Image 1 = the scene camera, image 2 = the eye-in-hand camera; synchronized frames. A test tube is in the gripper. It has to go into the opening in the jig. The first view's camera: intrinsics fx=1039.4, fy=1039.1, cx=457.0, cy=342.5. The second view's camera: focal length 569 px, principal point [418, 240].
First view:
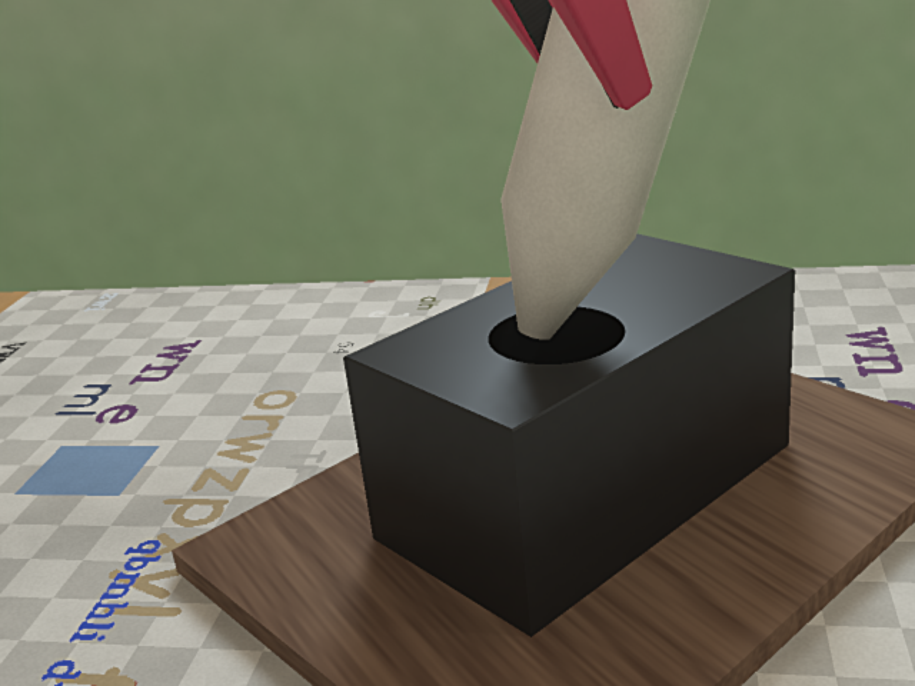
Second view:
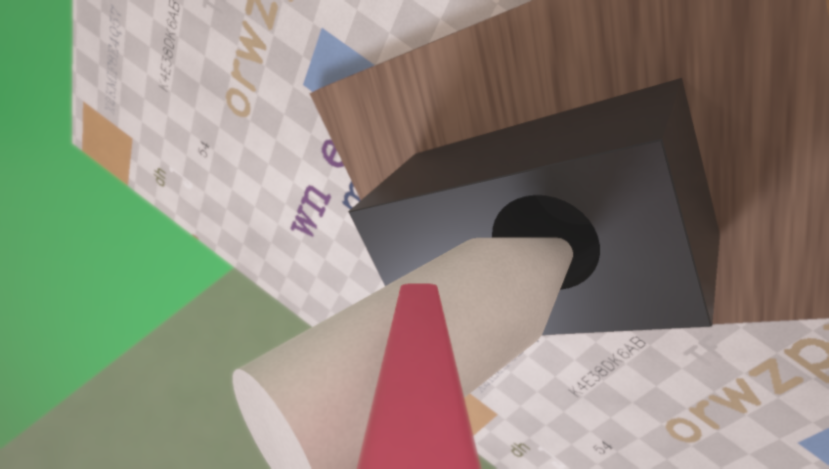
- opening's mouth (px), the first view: [556, 333]
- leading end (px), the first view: [534, 333]
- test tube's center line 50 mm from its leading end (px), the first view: [602, 100]
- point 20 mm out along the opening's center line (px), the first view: [550, 246]
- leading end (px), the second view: [561, 250]
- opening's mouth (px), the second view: [543, 244]
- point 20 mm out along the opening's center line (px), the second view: [521, 286]
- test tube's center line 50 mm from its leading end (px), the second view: [421, 343]
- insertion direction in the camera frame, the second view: [0.44, -0.50, 0.75]
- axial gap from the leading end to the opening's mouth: 1.5 mm
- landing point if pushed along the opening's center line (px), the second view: [562, 247]
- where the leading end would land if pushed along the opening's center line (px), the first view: [534, 339]
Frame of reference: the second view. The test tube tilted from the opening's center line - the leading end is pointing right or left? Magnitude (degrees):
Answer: right, 20 degrees
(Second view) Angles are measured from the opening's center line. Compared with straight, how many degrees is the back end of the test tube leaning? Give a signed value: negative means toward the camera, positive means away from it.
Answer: +6°
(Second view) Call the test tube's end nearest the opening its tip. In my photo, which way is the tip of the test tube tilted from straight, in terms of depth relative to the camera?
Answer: Toward the camera
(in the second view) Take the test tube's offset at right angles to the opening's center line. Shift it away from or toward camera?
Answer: Away
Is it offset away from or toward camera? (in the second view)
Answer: Toward
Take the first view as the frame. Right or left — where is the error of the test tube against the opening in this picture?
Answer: Left
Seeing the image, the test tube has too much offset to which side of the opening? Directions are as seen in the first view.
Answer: The left
